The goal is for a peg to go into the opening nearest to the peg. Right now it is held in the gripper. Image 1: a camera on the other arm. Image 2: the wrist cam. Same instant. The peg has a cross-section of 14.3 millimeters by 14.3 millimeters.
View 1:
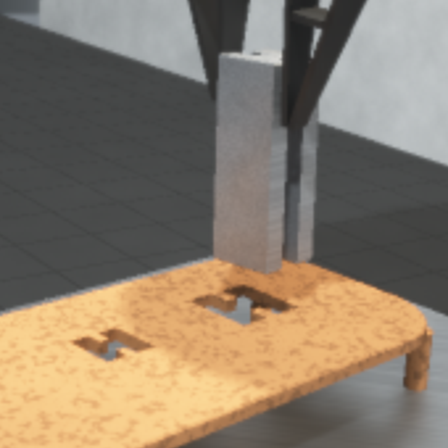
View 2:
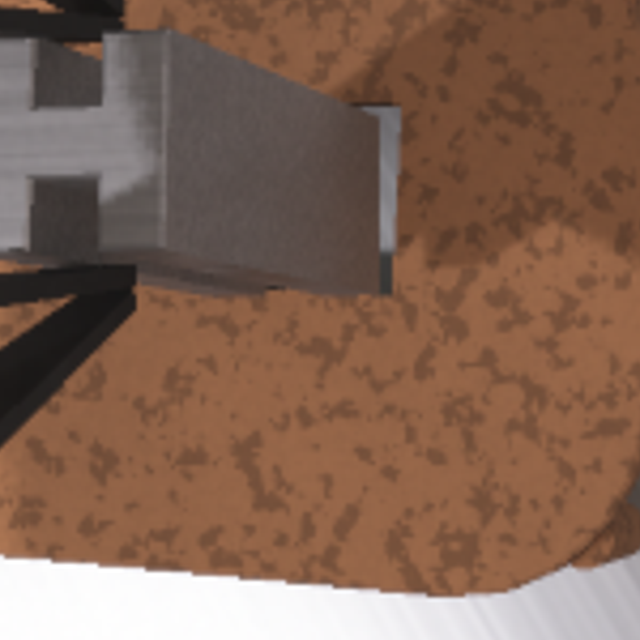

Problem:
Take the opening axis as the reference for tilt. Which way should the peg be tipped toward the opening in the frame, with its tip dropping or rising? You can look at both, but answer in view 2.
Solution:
rising
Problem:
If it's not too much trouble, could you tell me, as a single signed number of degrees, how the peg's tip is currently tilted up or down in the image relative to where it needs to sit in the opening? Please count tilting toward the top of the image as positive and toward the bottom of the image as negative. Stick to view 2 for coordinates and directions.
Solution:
-2°
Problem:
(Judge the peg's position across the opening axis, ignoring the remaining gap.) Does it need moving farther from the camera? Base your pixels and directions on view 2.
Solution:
Yes.
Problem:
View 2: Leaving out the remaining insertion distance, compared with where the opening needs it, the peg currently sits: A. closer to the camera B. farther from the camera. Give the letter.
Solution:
A
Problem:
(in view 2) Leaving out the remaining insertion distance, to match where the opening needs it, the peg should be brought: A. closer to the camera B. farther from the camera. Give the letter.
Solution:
B
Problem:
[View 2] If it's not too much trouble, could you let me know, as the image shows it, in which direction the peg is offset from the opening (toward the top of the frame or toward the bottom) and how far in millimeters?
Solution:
Toward the bottom of the frame, 1.1 mm
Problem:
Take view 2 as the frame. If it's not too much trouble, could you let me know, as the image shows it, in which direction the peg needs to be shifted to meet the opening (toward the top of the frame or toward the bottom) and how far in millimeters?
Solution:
Toward the top of the frame, 1.1 mm
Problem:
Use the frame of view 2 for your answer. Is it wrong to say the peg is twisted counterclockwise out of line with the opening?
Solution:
No
